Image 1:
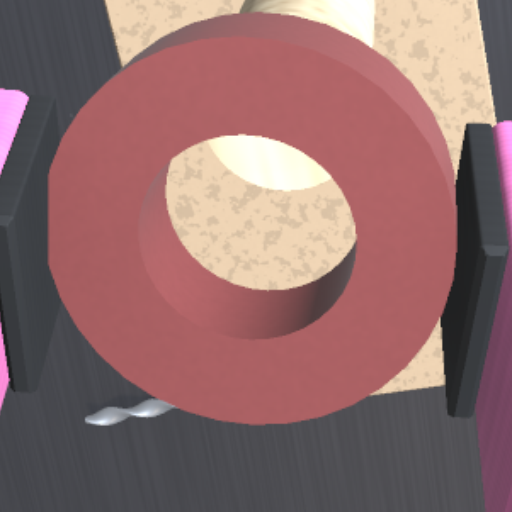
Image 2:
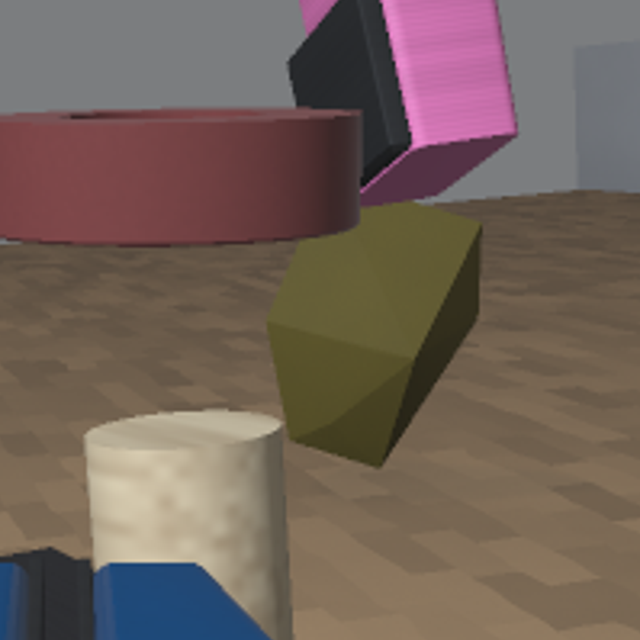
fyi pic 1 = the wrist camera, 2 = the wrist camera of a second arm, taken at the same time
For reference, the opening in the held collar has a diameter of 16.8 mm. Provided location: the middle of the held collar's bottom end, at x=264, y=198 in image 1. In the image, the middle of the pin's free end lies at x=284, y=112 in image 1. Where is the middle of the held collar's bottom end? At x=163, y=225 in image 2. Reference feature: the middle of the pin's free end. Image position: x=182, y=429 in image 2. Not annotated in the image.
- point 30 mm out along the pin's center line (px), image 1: x=248, y=250
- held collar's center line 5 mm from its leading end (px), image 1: x=255, y=220
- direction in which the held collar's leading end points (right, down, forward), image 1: [0.10, -0.28, 0.96]
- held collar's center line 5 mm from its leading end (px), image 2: x=163, y=164
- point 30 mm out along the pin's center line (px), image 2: x=156, y=59
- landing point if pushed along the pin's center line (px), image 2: x=177, y=426
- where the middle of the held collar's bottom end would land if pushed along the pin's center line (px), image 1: x=282, y=129
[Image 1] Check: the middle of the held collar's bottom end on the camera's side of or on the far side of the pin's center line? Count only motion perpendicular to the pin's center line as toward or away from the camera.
far side
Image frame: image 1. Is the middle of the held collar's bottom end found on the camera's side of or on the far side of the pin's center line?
far side
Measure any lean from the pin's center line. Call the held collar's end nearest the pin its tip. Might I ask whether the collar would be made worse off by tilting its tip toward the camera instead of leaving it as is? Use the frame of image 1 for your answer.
No
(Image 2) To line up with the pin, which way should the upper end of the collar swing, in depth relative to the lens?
Away from the lens
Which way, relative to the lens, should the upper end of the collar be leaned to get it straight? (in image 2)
Away from the lens
